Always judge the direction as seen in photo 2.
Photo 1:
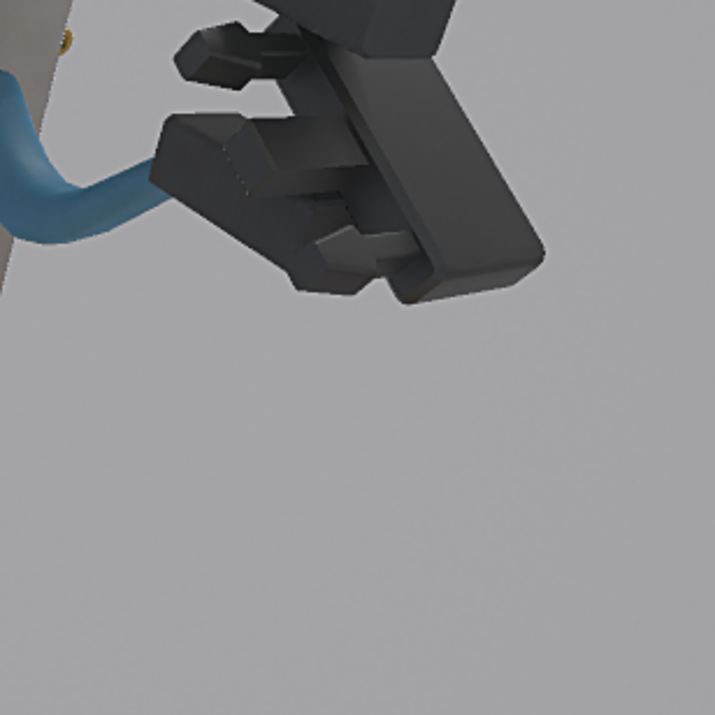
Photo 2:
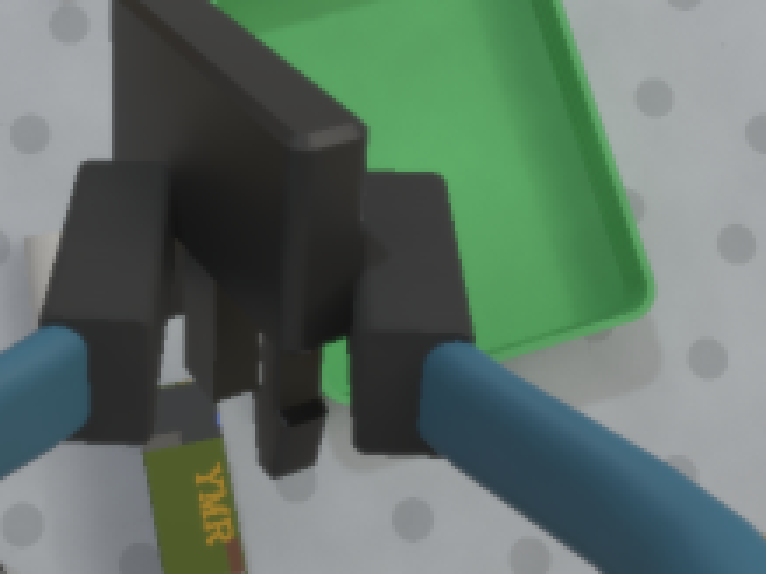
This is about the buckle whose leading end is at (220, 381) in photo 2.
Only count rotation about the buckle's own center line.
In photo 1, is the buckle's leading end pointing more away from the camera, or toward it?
toward
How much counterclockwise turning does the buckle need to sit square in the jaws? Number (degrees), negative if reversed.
-30
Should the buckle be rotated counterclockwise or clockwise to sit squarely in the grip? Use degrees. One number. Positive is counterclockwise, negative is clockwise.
-30
